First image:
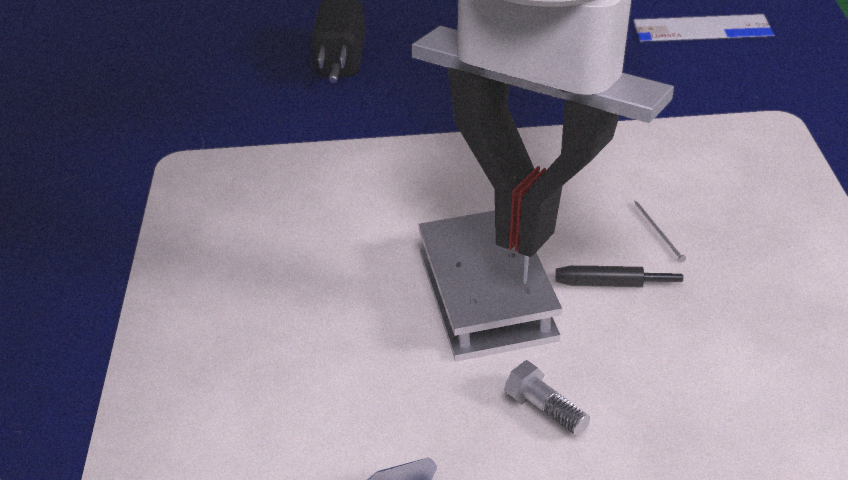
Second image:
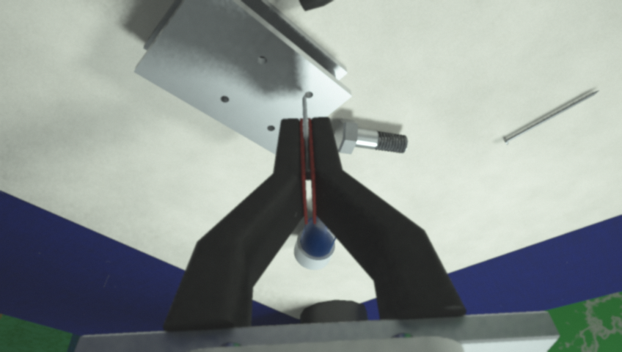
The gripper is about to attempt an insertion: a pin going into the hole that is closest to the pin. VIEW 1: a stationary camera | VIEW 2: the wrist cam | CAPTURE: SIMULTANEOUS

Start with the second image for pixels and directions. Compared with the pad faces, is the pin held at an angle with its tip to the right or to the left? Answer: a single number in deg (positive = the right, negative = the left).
0

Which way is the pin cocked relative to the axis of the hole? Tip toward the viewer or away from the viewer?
Away

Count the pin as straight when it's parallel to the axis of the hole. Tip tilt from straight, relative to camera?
6° away from the camera.

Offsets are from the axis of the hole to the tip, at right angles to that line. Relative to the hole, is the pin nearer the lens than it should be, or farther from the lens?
Nearer
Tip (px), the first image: (524, 285)
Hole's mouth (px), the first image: (527, 291)
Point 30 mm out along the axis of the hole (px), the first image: (528, 238)
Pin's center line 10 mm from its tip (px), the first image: (526, 266)
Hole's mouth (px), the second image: (308, 94)
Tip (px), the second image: (304, 95)
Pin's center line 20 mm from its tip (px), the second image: (305, 125)
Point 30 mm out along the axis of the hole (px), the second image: (313, 147)
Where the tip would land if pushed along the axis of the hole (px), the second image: (303, 92)
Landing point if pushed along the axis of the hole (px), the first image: (524, 288)

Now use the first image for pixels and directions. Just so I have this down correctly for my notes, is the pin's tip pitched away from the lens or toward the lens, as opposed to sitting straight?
Toward

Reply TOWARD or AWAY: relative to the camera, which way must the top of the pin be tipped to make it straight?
TOWARD
